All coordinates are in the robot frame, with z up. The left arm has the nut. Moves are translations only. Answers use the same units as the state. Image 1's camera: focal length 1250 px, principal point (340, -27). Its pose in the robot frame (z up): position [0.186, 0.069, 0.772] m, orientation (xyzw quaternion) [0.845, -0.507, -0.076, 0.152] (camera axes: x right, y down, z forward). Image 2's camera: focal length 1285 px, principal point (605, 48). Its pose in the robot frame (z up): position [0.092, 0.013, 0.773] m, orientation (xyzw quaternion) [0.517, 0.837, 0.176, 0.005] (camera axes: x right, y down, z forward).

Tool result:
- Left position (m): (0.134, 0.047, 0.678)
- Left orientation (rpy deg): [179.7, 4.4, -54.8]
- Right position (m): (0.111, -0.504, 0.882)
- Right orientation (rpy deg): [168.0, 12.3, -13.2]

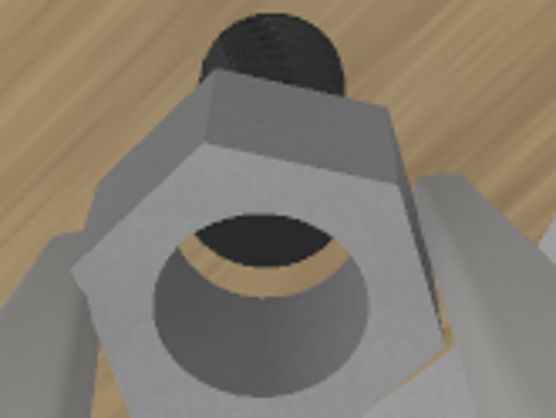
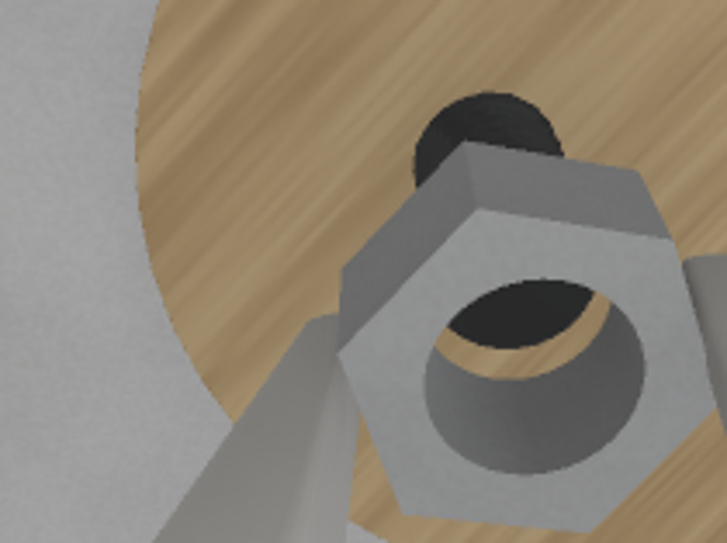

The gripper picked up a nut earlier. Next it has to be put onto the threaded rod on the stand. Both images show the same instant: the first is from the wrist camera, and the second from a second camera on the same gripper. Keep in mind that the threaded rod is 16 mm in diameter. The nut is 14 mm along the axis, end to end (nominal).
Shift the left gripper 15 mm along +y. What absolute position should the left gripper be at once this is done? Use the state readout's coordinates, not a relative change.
(0.134, 0.062, 0.678)
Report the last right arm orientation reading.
[168.0, 12.3, -13.2]
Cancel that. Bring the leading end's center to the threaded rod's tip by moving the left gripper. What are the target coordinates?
(0.134, 0.047, 0.675)
